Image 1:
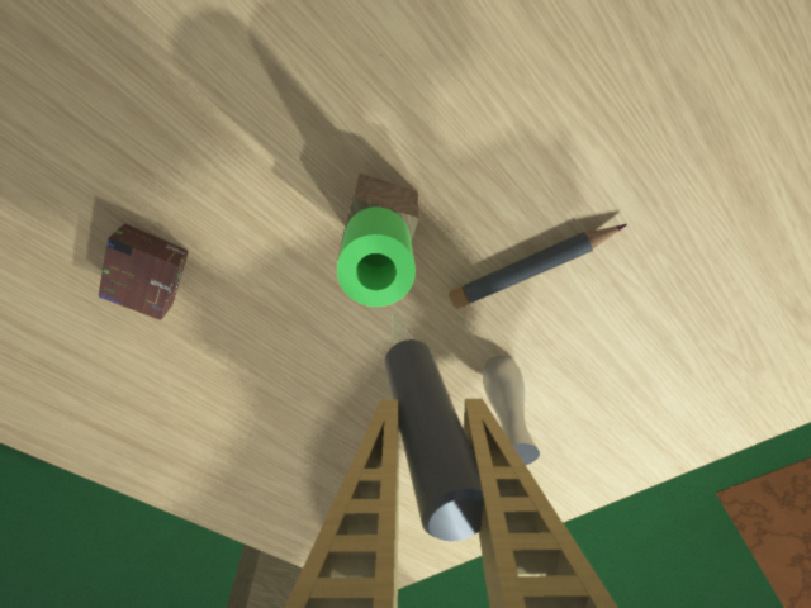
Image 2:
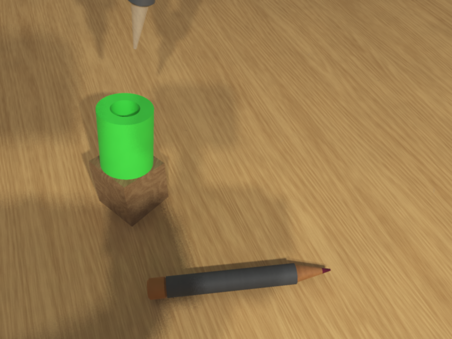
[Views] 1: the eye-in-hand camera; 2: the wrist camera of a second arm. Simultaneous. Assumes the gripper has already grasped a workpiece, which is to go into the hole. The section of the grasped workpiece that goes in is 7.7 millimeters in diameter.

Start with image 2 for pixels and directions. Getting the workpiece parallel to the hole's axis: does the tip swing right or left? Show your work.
Tip at (135, 48)
20 mm back along its center line: (139, 6)
If it were straight, that would be at (134, 5)
The difference has a component of 5.3 px right
At about 2.39 px/mm, that's 5.3 / 2.39 = 2.2 mm
Its tail end leans asin(2.2 / 20) = 6° that way, so its tip points left
Final answer: right
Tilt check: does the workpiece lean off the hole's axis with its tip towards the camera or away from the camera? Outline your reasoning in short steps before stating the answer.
If it were straight, the workpiece would be seen about 63° from end-on
It's seen about 60° from end-on
Its tail end leans 63 - 60 = 3° towards the camera, so its tip points away from the camera
Final answer: away
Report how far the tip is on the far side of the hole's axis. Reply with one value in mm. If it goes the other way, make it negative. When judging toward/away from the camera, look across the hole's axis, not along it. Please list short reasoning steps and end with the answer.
Image 2: tip at (135, 48), hole at (125, 108)
Image 1: tip at (394, 315), hole at (376, 272)
Let g be the gap along the axis, d the offset away from image 2's camera, and s the offset to the right in image 2
s ≈ 5.3 mm
In image 2 it looks 27.0 mm out along the axis: 0.83 g + 0.56 d - 0.01 s = 27.0
In image 1 it looks 12.8 mm out along the axis: 0.4 g - 0.75 d - 0.52 s = 12.8
Solving: g = 34.3 mm, d = -2.5 mm
Final answer: -2.5
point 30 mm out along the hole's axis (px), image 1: (375, 311)
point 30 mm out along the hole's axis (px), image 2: (123, 53)
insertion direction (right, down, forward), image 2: [-0.11, 0.76, 0.65]
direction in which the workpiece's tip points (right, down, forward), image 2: [-0.23, 0.71, 0.67]
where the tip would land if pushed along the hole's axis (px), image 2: (136, 111)
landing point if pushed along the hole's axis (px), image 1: (392, 270)
